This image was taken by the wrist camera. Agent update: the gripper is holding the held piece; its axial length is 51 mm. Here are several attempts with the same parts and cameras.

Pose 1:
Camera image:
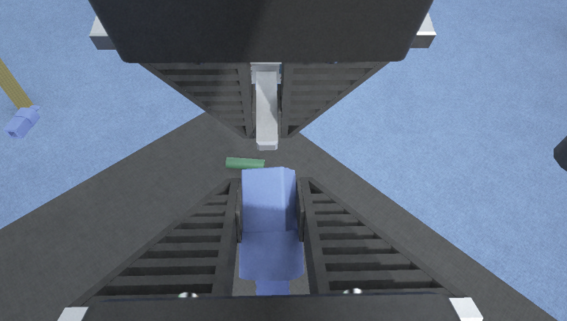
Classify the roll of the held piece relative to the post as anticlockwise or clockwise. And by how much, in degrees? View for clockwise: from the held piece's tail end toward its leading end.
Anticlockwise, 20°
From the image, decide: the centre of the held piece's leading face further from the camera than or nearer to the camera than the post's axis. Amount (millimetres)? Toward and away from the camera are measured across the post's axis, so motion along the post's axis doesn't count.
Nearer, 4.6 mm
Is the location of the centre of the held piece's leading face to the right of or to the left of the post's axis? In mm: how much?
Right, 0.7 mm
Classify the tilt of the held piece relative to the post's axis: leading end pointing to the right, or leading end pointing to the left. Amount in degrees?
Left, 1°
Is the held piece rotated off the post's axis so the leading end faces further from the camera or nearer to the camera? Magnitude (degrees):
Nearer, 10°
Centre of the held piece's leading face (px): (269, 169)
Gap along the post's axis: 10.6 mm

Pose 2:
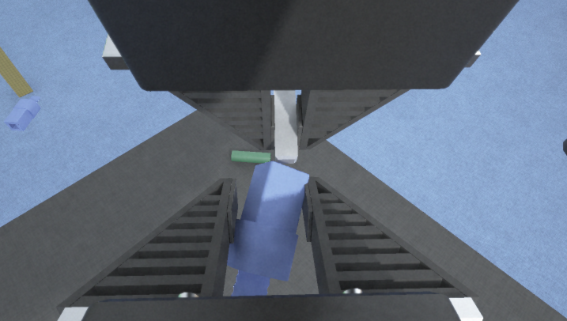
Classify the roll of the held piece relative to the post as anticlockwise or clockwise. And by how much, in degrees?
Clockwise, 26°
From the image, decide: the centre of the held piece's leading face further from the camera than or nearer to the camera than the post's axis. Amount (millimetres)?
Further, 0.2 mm
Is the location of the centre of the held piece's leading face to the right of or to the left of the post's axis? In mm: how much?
Left, 1.7 mm
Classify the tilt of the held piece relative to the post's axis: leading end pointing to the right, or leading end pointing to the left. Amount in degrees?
Right, 15°
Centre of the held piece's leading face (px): (281, 169)
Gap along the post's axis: 3.1 mm

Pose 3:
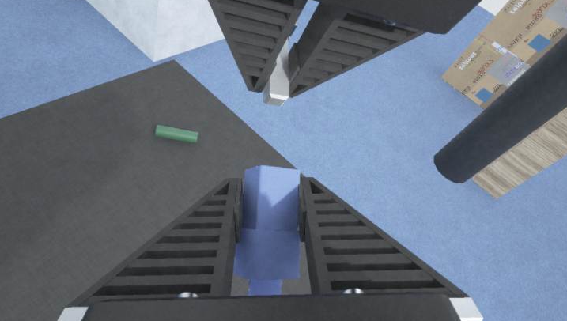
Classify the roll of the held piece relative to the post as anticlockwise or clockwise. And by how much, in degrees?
Clockwise, 6°
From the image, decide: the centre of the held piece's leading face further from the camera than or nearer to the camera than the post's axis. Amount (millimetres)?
Nearer, 3.3 mm
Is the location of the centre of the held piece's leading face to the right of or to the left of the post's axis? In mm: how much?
Left, 1.7 mm
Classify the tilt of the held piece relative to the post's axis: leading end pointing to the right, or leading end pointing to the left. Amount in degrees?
Right, 3°
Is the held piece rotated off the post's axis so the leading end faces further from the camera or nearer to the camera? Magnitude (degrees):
Nearer, 7°
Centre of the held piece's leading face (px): (271, 169)
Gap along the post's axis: 29.8 mm

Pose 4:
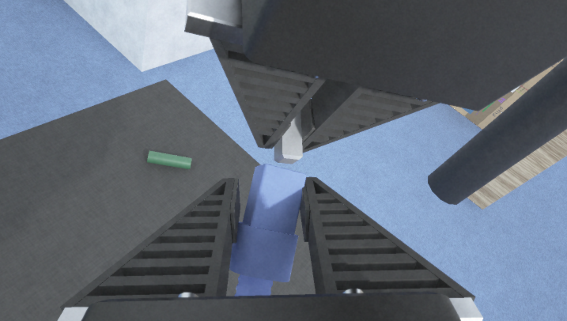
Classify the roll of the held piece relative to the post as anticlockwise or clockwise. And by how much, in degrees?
Anticlockwise, 5°
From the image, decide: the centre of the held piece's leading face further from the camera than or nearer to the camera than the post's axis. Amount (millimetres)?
Nearer, 2.8 mm
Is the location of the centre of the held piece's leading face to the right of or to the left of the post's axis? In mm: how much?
Left, 3.2 mm
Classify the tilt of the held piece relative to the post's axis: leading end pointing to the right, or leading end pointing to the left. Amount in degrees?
Right, 13°
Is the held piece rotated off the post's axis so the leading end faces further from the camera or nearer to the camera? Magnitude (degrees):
Nearer, 8°
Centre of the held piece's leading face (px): (280, 170)
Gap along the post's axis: 4.3 mm

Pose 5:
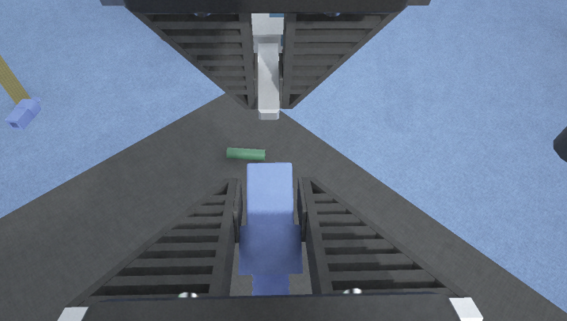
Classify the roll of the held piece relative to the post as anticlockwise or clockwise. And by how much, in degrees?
0°
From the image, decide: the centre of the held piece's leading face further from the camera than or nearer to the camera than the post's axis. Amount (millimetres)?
0.0 mm
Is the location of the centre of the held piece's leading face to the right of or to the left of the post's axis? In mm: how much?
0.0 mm
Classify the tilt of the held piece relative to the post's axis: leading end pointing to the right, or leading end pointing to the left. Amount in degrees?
0°
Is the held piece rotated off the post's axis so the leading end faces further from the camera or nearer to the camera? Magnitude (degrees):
0°
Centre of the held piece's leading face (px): (269, 168)
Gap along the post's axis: 22.0 mm

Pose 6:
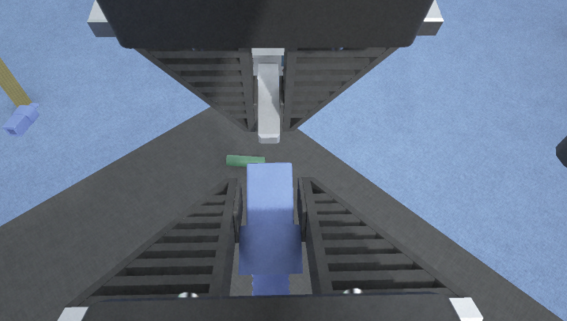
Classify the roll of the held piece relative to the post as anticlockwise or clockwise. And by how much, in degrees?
0°
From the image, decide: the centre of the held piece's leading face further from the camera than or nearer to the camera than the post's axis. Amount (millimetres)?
0.0 mm
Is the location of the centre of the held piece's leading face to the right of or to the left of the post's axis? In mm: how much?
0.0 mm
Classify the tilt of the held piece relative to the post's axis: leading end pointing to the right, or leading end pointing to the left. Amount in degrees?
0°
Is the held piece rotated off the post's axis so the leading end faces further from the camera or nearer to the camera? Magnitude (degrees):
0°
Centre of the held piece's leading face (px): (269, 168)
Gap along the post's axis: 11.5 mm

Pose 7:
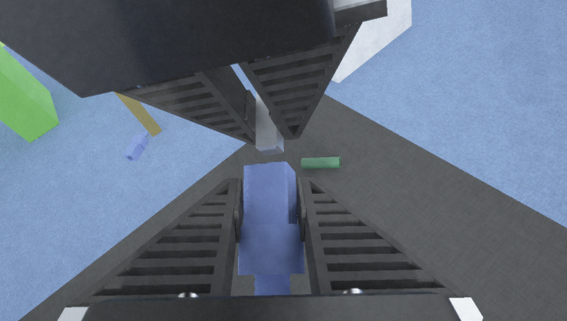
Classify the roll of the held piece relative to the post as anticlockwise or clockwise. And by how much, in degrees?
Clockwise, 4°
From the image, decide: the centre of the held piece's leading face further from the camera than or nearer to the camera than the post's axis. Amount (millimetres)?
Further, 0.1 mm
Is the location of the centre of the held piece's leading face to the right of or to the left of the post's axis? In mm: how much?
Right, 0.1 mm
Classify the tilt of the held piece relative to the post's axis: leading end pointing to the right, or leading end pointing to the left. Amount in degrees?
0°
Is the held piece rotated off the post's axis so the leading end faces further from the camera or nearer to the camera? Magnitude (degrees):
0°
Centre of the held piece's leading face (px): (270, 168)
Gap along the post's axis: 6.6 mm
